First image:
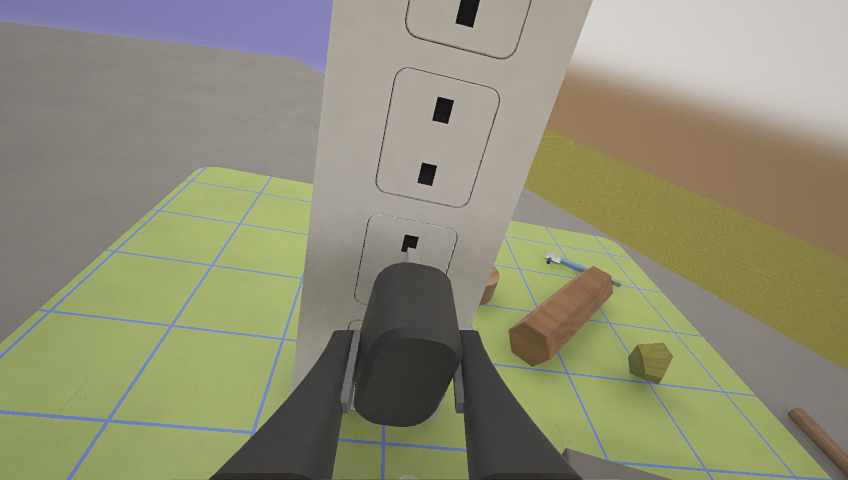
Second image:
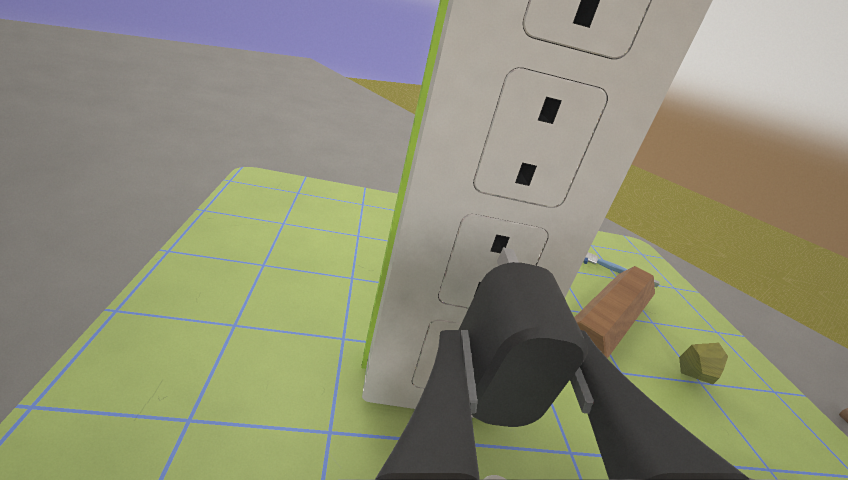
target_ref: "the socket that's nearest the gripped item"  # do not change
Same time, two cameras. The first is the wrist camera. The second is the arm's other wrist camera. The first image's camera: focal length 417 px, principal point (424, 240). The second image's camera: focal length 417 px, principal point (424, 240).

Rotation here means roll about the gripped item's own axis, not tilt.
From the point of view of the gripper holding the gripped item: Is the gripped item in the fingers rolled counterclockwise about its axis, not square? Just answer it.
no
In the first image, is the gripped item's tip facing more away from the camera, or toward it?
away
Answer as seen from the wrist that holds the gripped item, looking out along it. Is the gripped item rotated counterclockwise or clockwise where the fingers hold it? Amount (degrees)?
16° clockwise
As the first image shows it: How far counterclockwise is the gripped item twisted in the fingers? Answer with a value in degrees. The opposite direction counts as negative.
-16
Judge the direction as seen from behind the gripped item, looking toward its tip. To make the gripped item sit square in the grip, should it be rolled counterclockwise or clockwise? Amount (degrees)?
16° counterclockwise
